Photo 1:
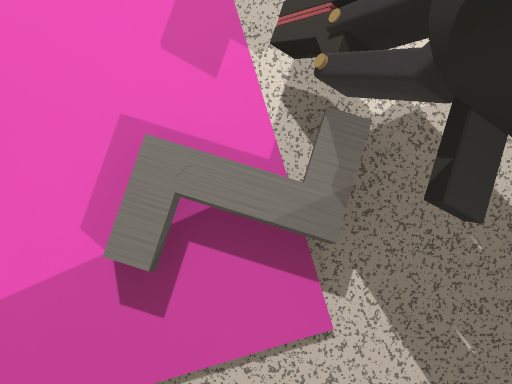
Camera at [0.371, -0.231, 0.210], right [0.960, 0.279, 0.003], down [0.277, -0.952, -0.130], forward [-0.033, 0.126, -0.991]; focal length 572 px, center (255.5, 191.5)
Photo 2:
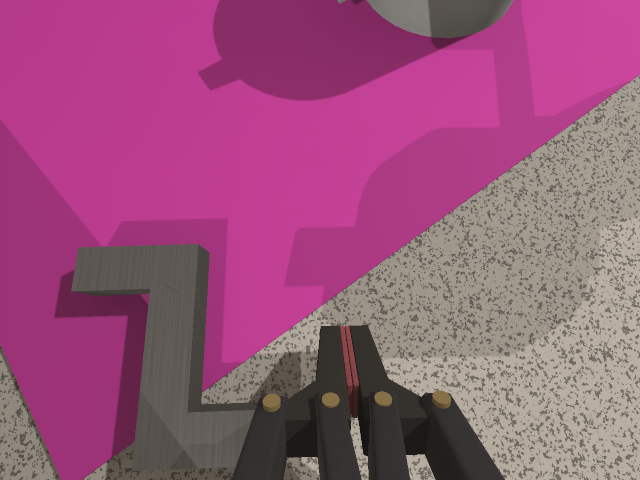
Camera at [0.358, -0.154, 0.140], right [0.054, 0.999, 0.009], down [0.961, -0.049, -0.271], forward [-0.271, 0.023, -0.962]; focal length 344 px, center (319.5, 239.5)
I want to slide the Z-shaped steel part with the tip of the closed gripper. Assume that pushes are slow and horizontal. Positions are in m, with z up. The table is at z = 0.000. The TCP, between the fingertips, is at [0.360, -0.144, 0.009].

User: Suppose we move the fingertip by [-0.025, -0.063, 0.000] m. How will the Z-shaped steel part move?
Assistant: It slides, and turns counterclockwise by about 15° (seen from above).

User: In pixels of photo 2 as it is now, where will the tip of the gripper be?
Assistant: [176, 280]
